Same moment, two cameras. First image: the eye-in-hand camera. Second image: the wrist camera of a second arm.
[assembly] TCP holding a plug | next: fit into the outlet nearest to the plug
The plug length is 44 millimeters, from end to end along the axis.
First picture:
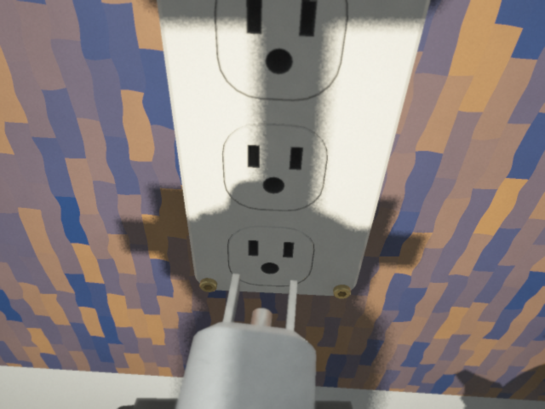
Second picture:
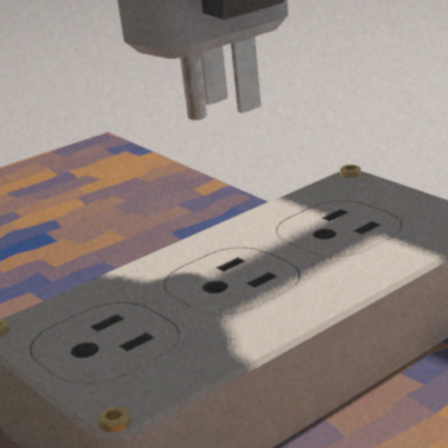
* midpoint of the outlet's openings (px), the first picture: [274, 170]
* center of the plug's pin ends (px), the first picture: [263, 298]
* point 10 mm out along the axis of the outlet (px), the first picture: [273, 192]
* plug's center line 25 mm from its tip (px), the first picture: [248, 406]
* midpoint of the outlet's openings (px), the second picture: [231, 278]
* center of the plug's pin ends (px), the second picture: [216, 111]
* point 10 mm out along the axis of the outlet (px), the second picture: [229, 245]
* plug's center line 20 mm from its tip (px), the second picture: [207, 27]
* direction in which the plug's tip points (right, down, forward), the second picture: [0.11, 0.87, 0.48]
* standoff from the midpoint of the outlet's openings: 0.046 m
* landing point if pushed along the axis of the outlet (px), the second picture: [229, 278]
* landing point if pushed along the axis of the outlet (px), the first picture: [271, 171]
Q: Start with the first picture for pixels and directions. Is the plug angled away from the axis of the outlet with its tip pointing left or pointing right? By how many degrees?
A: right, 4°
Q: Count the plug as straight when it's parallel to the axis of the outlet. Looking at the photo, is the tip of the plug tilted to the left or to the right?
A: To the right.
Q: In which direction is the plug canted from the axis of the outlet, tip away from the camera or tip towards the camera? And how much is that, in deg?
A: 0°
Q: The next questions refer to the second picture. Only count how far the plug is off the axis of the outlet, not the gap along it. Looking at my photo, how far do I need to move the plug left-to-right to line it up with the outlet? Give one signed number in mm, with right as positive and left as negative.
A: +1 mm
